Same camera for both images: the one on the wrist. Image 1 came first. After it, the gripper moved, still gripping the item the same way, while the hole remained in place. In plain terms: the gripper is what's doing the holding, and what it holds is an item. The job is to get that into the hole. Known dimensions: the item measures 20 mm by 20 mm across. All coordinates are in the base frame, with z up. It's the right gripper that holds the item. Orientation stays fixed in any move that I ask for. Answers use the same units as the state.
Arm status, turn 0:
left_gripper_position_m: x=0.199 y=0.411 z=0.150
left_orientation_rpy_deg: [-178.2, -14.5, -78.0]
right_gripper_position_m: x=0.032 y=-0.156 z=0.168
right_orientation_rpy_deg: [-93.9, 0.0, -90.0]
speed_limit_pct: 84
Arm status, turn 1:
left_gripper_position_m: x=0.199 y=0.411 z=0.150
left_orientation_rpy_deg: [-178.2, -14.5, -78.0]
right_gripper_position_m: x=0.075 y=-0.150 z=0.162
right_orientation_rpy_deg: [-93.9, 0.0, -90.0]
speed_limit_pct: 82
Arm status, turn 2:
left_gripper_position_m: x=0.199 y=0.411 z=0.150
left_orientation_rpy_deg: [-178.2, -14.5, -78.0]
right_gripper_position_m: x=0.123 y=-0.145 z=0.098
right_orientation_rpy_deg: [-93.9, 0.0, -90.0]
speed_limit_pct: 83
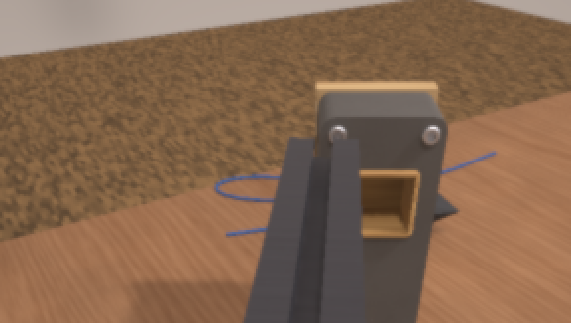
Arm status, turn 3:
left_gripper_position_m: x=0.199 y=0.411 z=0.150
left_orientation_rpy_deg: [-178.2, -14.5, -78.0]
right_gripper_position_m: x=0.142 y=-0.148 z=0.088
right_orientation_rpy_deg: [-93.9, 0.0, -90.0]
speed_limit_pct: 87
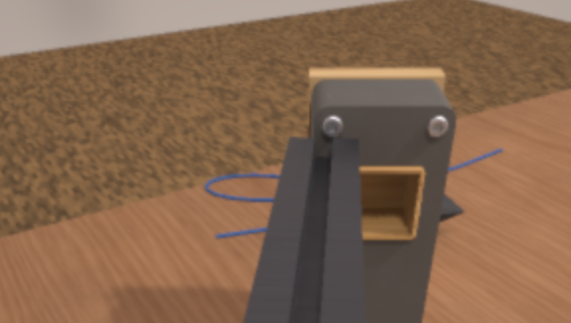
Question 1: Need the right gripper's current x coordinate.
0.142 m
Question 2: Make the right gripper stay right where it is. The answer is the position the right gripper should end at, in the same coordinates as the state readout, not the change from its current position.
x=0.142 y=-0.148 z=0.088
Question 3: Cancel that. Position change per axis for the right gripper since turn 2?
x=0.019 y=-0.003 z=-0.010
